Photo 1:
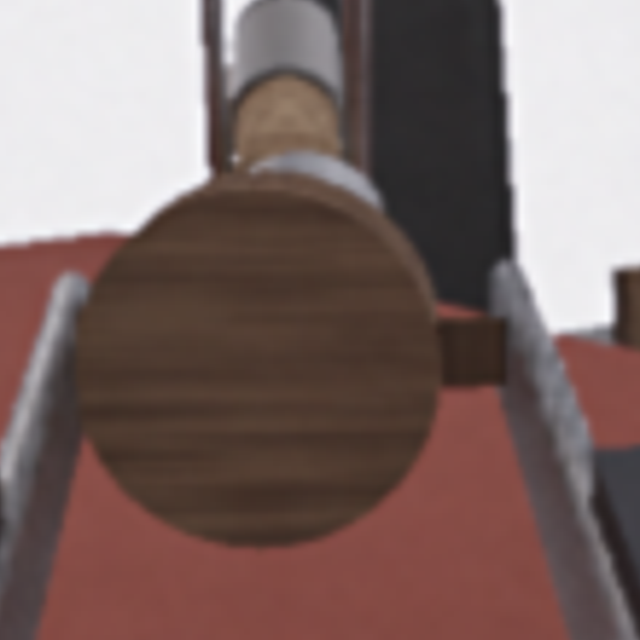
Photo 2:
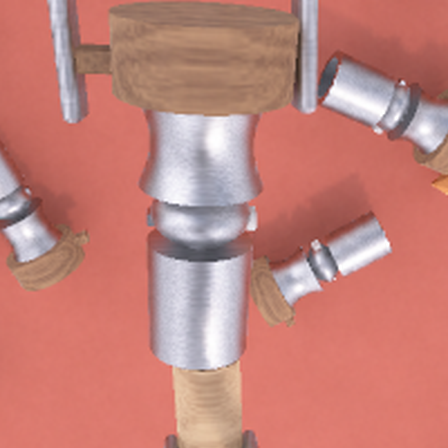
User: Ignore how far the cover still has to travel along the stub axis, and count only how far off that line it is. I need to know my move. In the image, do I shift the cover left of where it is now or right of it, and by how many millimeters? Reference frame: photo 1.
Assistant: Left of it, 1.6 mm
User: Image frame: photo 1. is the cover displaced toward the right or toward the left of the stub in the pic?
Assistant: toward the right
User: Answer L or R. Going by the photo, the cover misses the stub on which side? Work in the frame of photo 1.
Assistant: R
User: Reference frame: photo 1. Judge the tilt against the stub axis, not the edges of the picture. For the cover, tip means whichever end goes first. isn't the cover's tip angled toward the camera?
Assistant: no
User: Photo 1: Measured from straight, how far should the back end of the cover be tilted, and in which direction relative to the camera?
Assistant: 11°, away from the camera
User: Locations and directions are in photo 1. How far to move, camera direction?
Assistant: 4.5 mm away from the camera.
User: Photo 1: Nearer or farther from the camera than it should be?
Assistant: nearer
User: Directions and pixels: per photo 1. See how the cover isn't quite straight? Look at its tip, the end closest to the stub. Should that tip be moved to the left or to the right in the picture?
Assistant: Left
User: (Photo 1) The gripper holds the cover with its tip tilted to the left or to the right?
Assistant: The tip is tilted to the right.
